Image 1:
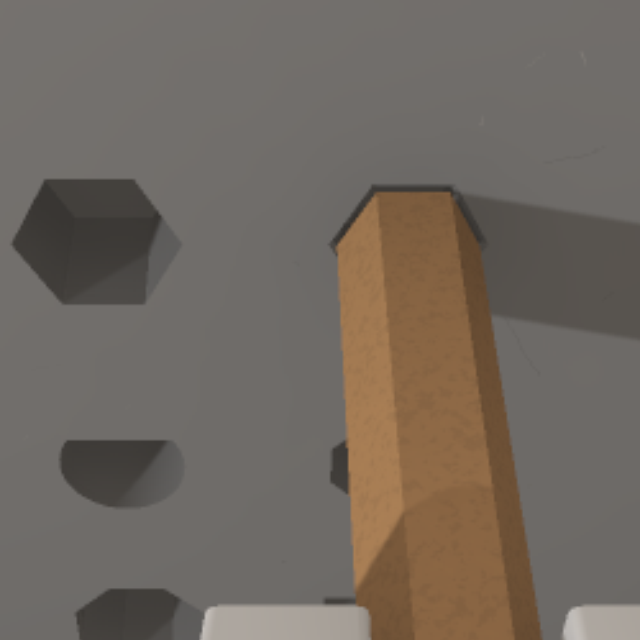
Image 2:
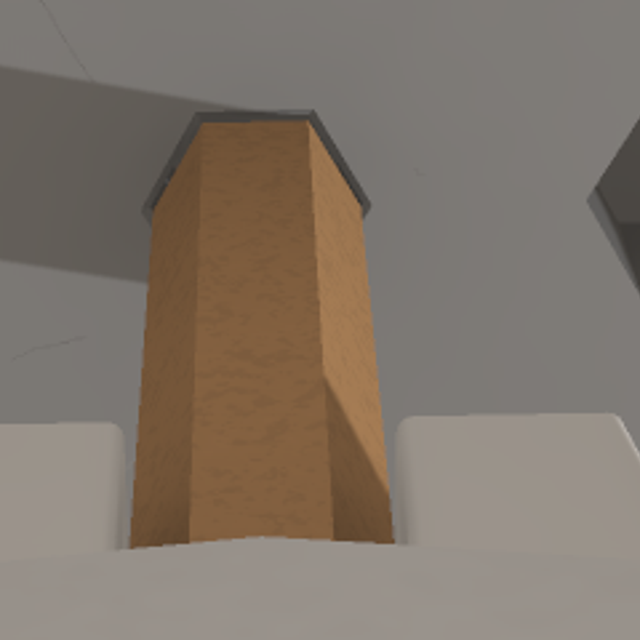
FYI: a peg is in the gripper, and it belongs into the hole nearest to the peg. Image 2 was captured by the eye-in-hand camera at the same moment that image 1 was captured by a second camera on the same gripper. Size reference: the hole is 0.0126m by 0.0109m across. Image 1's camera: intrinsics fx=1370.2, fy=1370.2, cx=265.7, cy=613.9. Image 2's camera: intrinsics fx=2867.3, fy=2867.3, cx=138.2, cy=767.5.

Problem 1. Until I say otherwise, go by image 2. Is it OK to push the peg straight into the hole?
Yes. It's lined up and straight, so guide it straight in.
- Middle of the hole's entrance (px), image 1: (408, 244)
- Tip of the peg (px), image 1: (408, 245)
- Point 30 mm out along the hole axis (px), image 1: (435, 500)
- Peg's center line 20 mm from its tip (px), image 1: (425, 406)
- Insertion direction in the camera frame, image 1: [0.00, -0.78, 0.62]
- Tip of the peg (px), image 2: (256, 208)
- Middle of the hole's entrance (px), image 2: (256, 208)
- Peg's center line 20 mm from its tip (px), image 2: (258, 344)
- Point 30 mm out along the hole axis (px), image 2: (258, 422)
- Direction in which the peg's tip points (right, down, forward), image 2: [0.03, -0.52, 0.85]
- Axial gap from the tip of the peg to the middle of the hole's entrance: 0.2 mm
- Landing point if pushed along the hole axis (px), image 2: (256, 207)
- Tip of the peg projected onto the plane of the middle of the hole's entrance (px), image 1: (408, 244)
